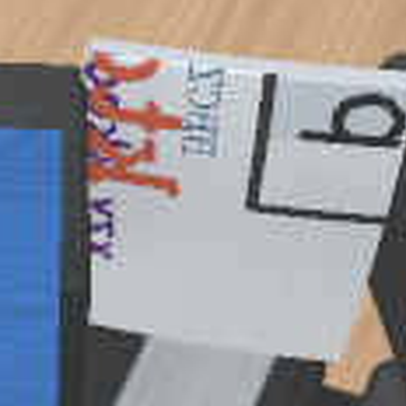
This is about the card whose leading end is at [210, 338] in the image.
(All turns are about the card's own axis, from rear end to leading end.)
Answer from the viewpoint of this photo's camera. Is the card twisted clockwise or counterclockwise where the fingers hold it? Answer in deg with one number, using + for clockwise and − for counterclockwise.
+18.0
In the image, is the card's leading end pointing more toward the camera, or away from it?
Away
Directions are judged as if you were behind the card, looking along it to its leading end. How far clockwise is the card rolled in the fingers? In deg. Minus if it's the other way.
+18.0
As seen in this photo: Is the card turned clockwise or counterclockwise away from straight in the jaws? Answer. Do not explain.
Clockwise
